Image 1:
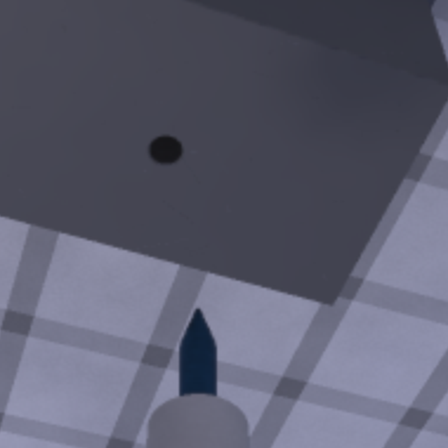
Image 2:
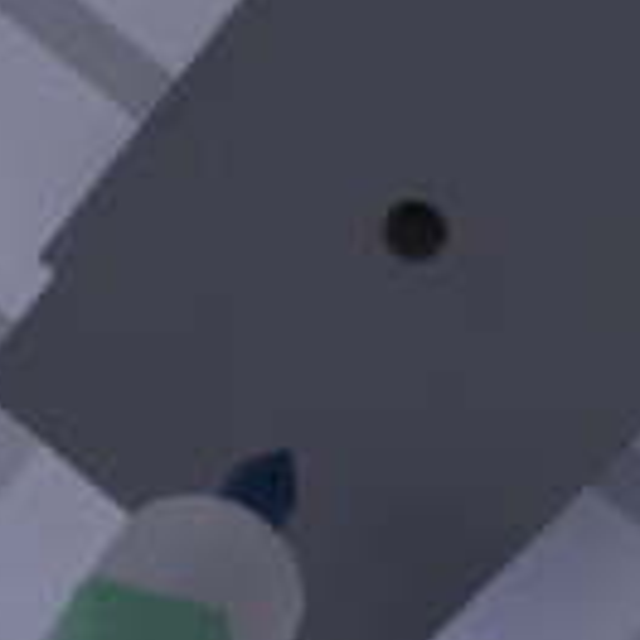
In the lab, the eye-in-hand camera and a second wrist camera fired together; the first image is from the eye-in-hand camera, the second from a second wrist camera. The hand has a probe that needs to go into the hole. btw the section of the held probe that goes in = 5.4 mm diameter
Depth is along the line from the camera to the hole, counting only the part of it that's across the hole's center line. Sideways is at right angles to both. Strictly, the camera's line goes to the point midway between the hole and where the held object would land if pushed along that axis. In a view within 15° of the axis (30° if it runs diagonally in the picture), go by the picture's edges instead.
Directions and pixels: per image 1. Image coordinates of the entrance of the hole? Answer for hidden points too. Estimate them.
(165, 151)

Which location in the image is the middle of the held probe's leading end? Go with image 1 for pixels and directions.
(198, 309)

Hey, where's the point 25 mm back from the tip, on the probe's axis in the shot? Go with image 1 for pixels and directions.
(198, 428)

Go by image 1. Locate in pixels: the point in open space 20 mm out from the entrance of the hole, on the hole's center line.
(163, 217)

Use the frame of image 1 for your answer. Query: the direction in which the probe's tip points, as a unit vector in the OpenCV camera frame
[0.00, -0.70, 0.72]

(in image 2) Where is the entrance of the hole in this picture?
(414, 232)

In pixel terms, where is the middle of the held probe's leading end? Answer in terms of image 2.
(286, 452)

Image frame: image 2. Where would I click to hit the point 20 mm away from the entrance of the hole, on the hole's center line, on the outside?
(373, 298)

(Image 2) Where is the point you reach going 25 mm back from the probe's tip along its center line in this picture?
(204, 585)

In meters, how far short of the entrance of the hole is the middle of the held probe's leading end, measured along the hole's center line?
0.0434 m

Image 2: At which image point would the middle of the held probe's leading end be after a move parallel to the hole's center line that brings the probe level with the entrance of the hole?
(389, 284)

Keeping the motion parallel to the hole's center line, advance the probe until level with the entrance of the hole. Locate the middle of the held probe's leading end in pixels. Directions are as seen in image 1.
(198, 153)

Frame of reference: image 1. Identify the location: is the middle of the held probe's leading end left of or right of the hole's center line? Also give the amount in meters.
right, 0.0058 m

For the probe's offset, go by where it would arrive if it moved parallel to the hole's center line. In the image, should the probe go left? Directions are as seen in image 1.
Yes

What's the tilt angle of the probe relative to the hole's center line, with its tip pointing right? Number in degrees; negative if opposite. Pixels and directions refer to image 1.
0

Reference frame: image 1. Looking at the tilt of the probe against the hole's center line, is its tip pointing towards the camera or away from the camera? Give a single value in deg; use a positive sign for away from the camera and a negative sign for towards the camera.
0

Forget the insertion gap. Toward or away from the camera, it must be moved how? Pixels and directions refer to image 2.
Toward the camera

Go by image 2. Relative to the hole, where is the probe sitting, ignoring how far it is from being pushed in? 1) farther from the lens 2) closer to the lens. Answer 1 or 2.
1
